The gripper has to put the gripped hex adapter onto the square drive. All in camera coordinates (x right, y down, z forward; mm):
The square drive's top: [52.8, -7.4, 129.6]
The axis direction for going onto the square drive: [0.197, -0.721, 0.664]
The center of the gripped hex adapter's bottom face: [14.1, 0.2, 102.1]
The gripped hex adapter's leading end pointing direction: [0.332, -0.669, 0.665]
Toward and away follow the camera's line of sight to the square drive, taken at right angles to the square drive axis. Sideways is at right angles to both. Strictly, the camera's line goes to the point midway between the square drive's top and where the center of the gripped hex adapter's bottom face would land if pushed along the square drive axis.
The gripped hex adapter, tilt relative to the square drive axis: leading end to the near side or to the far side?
far side

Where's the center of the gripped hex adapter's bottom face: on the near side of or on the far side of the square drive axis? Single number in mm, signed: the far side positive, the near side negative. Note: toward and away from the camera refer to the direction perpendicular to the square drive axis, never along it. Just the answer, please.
-21.3

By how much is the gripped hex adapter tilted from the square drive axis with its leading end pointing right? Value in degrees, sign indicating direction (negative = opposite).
7

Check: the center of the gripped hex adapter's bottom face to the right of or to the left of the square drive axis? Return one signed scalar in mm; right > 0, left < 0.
-29.5
